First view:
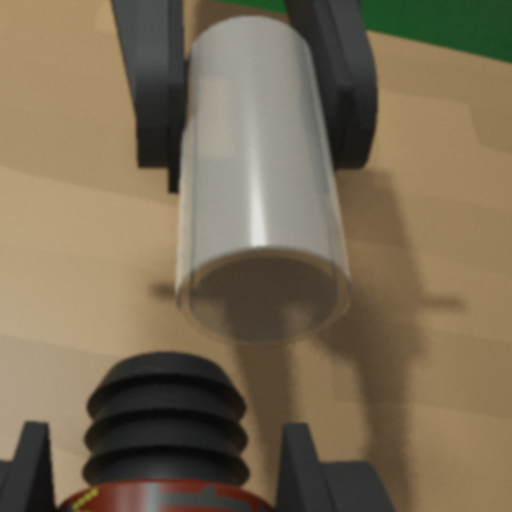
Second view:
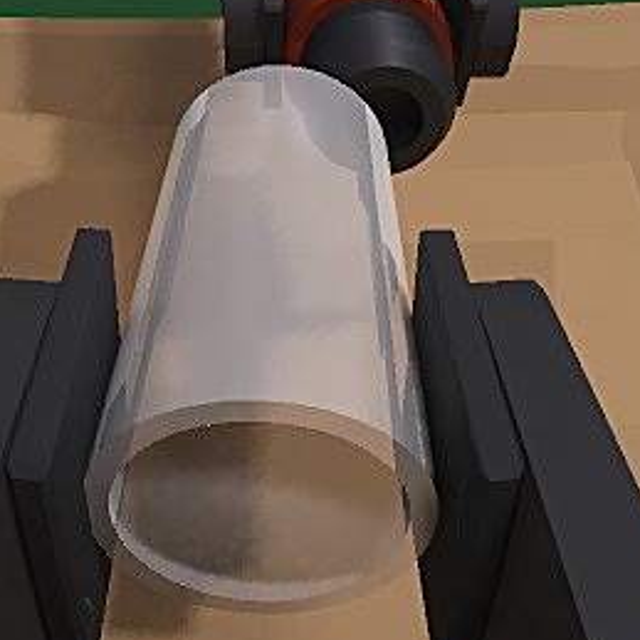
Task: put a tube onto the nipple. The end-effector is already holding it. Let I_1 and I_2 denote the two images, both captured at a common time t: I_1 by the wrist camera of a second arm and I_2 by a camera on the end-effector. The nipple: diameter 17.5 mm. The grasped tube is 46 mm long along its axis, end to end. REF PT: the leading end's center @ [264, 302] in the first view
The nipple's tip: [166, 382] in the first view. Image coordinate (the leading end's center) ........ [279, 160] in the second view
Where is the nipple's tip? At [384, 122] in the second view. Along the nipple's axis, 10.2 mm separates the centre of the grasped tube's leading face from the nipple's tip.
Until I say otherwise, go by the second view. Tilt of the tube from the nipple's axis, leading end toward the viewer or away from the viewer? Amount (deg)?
0°
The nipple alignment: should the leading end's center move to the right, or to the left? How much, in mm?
Right, 11.3 mm
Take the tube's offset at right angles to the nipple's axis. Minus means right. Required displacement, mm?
-11.3 mm
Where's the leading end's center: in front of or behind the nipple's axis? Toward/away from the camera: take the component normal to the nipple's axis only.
In front
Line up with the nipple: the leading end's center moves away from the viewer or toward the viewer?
Away
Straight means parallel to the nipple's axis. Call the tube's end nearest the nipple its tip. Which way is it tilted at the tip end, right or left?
right
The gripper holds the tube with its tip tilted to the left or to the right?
The tip is tilted to the right.
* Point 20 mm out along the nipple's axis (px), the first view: [167, 245]
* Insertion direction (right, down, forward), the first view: [-0.01, 0.68, -0.74]
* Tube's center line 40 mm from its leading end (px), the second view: [263, 453]
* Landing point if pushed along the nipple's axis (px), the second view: [278, 115]
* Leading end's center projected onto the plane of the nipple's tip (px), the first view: [270, 376]
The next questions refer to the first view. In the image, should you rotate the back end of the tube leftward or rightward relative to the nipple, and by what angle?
Leftward, 2°
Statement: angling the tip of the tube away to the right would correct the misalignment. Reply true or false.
true
